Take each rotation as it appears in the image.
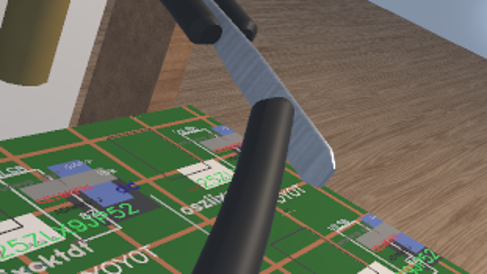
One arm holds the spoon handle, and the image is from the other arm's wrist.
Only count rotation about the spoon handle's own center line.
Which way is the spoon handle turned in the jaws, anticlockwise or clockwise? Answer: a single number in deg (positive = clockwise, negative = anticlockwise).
15
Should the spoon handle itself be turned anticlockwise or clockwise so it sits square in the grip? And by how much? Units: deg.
15 degrees anticlockwise
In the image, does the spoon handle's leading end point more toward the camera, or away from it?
toward
